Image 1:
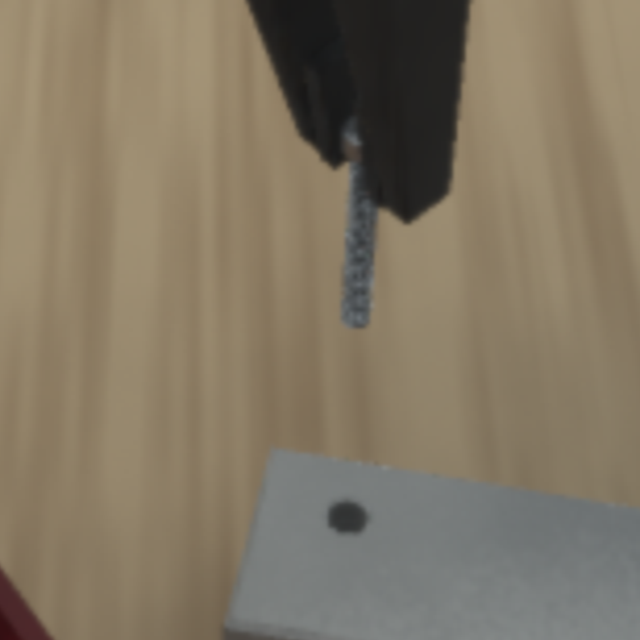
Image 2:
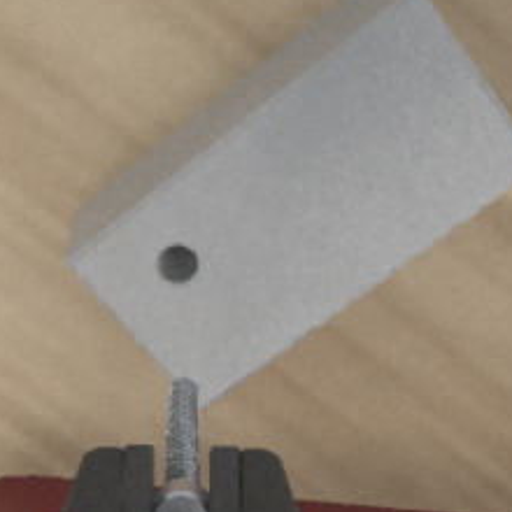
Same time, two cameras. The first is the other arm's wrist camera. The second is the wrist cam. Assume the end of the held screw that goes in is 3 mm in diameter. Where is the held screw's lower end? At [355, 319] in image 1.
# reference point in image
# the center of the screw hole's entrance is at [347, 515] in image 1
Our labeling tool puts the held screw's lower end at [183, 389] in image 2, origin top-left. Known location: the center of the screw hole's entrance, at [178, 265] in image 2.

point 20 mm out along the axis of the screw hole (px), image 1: [353, 386]
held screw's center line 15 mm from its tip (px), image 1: [362, 207]
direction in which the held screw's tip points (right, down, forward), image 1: [-0.02, 0.80, 0.60]
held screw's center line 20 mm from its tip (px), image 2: [181, 489]
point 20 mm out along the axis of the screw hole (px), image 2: [176, 336]
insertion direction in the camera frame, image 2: [-0.01, -0.49, 0.87]
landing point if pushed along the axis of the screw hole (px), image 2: [185, 272]
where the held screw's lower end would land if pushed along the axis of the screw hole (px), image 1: [346, 524]
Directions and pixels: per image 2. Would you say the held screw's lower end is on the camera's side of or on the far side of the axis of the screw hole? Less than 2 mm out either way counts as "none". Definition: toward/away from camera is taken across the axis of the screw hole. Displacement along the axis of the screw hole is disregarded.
none
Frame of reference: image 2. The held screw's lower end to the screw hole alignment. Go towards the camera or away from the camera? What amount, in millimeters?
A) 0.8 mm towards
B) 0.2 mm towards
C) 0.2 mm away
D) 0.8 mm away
A
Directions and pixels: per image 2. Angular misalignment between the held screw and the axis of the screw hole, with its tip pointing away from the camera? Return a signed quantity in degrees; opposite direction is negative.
+1.4
